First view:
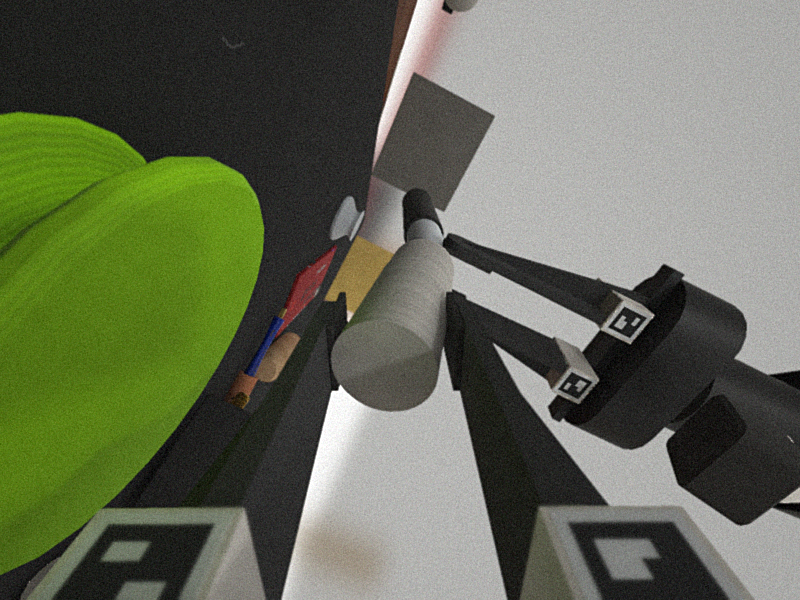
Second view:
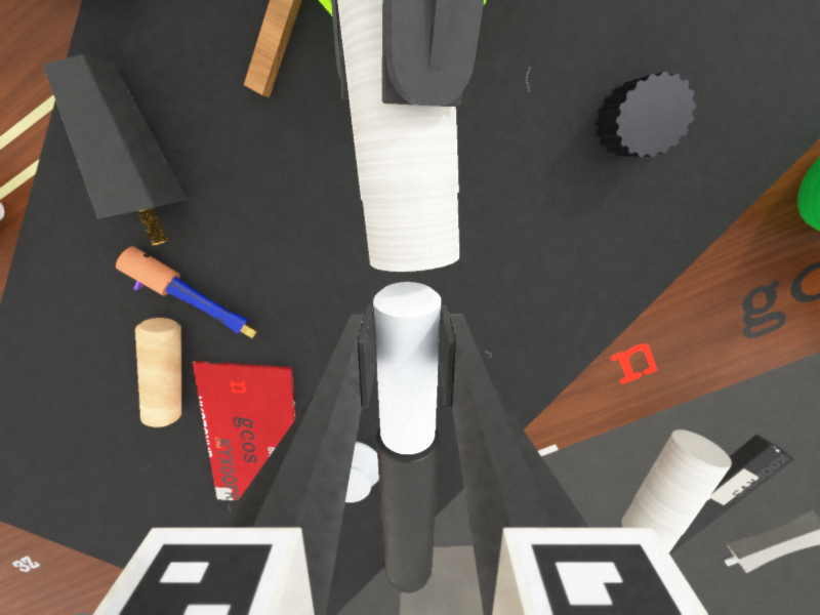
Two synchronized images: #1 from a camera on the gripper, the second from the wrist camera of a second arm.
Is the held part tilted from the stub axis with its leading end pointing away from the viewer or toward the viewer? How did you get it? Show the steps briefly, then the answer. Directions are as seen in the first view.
Leading end at (422, 269)
50 mm back along its center line: (401, 323)
If it were straight, that would be at (430, 325)
The difference has a component of 5.5 px toward the viewer
At about 2.66 px/mm, that's 5.5 / 2.66 = 2.1 mm
Its back end leans asin(2.1 / 50) = 2° that way, so its leading end points away from the viewer
Answer: away
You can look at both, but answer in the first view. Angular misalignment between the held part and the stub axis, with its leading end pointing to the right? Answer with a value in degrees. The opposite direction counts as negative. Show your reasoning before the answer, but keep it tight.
Leading end at (422, 269)
50 mm back along its center line: (401, 323)
If it were straight, that would be at (430, 325)
The difference has a component of 28.9 px to the left
At about 3.04 px/mm, that's 28.9 / 3.04 = 9.5 mm
Its back end leans asin(9.5 / 50) = 11° that way, so its leading end points to the right
Answer: 11
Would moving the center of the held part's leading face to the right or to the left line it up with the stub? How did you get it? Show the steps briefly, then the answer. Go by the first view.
Leading end at (422, 269), stub at (431, 273)
Gap along the axis ≈ 8.8 mm
Pushed straight on, it lands at (420, 263)
Its miss has a component of 9.0 px to the left
Scale that way ≈ 2.12 px/mm
Offset = 9.0 / 2.12 = 4.2 mm
Answer: right
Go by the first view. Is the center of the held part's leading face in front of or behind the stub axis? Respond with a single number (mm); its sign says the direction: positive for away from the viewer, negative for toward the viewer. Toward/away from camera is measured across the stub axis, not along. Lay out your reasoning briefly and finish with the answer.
The first view: leading end at (422, 269), stub at (431, 273)
The second view: leading end at (414, 260), stub at (407, 294)
Let g be the gap along the axis, d the offset away from the first view's camera, and s the offset to the right in the first view
s ≈ -4.2 mm
In the first view it looks -2.4 mm out along the axis: 0.38 g + 0.92 d + 0.03 s = -2.4
In the second view it looks 11.0 mm out along the axis: 0.88 g - 0.28 d - 0.38 s = 11.0
Solving: g = 8.7 mm, d = -6.1 mm
Answer: -6.1
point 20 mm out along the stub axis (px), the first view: (435, 290)
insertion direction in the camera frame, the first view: [0.00, -0.44, 0.90]
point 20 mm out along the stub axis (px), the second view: (406, 233)
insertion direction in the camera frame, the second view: [0.00, 0.86, 0.50]
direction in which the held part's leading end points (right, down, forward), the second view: [0.08, 0.94, 0.34]
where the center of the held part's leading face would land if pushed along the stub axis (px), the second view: (414, 284)
